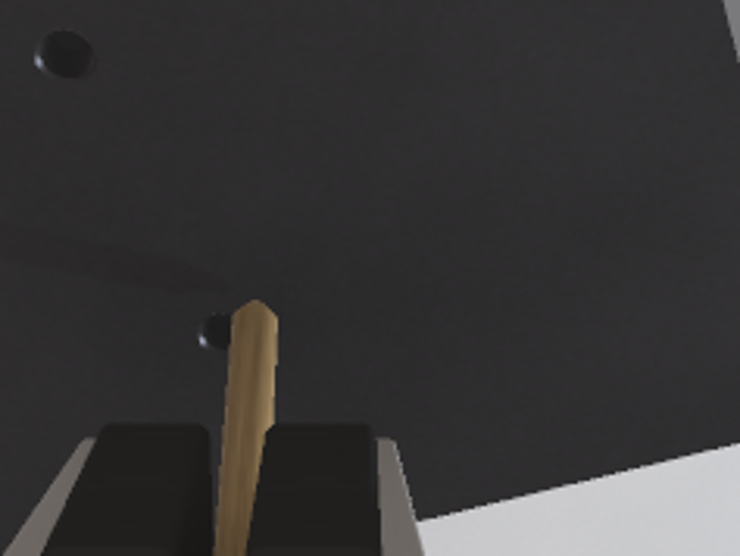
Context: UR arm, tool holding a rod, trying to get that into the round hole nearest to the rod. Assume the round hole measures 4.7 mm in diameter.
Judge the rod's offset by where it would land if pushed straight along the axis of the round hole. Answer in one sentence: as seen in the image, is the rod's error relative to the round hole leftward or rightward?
Its error is rightward.
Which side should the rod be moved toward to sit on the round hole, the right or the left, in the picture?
left
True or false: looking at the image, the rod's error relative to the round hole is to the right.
True
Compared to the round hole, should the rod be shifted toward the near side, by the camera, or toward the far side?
Toward the far side, 5.6 mm.
